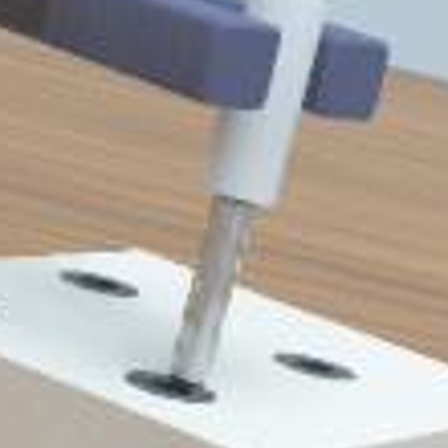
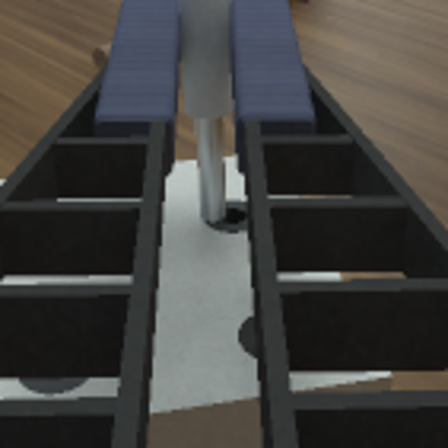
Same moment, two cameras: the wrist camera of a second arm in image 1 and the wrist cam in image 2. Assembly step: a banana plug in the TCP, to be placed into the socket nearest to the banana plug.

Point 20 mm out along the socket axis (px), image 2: (234, 94)
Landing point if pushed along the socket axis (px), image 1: (186, 384)
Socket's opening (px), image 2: (233, 216)
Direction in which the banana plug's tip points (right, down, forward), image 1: [-0.26, 0.90, 0.36]
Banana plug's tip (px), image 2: (213, 217)

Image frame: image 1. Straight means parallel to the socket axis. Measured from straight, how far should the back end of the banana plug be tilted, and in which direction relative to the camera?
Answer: 1.9°, toward the camera

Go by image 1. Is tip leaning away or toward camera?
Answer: toward

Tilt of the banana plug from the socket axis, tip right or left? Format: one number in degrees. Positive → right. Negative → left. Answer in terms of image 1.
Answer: -1.5
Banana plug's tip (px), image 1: (186, 382)
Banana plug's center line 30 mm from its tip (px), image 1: (272, 61)

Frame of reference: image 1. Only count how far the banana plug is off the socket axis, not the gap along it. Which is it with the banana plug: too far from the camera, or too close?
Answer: Too far from the camera, 2.7 mm.

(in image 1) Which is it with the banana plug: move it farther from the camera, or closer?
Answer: Move it closer to the camera, 2.7 mm.
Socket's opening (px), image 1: (170, 387)
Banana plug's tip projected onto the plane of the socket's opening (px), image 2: (213, 219)
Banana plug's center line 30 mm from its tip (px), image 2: (205, 30)
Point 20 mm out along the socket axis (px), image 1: (220, 174)
